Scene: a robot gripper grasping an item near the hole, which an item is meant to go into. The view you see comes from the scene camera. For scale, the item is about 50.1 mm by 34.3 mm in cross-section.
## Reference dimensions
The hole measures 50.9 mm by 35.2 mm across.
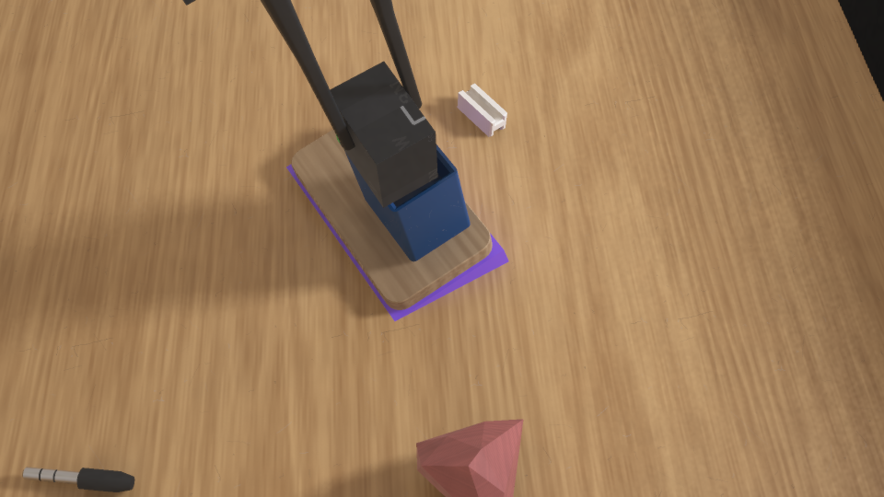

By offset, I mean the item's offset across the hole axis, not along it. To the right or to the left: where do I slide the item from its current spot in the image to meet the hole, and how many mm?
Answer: To the right, 6.3 mm
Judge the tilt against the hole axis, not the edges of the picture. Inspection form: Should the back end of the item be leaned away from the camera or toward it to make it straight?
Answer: The back end should be leaned 6° away from the camera.
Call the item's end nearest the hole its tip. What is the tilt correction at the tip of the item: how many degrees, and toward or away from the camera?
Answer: 6° toward the camera
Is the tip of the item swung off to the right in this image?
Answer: No.
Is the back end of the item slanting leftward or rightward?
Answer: It slants rightward.
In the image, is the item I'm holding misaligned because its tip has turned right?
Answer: No
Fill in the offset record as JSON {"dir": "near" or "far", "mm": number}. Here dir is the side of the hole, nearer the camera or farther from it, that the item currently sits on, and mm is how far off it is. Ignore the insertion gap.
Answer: {"dir": "near", "mm": 2.6}
